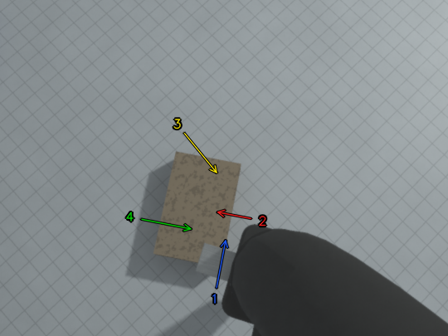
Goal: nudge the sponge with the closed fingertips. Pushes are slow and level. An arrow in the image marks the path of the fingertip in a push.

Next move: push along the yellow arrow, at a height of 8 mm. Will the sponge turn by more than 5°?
Yes
